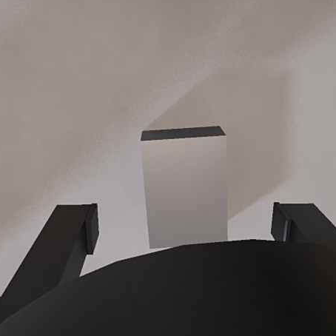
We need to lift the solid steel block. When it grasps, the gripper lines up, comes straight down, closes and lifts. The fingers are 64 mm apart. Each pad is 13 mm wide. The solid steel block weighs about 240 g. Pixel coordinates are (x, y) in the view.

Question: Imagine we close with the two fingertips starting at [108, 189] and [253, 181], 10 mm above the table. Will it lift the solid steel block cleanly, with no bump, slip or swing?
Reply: Yes
